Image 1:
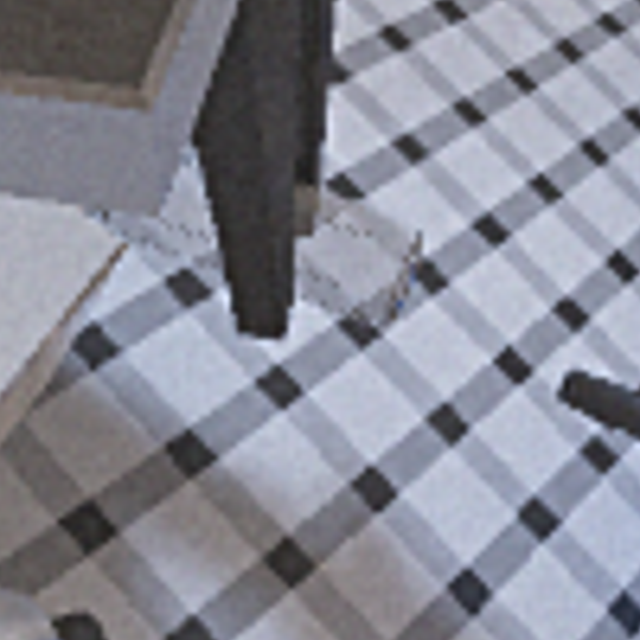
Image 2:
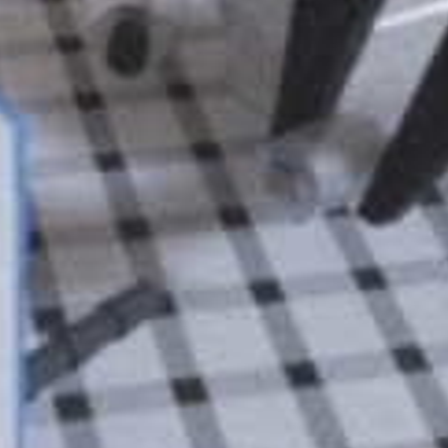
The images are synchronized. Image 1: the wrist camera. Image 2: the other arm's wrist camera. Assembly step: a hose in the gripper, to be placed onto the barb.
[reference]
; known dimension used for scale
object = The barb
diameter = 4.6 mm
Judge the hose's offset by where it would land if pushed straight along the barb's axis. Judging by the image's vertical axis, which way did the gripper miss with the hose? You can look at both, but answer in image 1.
Up
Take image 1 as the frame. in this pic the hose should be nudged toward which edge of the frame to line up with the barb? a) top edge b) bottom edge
b
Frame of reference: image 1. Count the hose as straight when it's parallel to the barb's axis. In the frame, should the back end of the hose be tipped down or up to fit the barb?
up
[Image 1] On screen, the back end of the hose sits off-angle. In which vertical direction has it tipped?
Down
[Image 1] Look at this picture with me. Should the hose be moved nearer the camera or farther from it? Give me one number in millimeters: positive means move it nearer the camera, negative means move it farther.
-2.9 mm
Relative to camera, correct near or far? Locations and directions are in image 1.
Far
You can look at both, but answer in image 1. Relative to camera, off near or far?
Near
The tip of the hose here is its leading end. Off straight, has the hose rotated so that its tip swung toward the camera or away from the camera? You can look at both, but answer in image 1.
Toward the camera
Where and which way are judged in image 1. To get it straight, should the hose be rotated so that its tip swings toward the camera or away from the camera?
Away from the camera
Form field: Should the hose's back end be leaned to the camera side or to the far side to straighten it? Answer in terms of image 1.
The back end should be leaned 7.2° to the camera side.
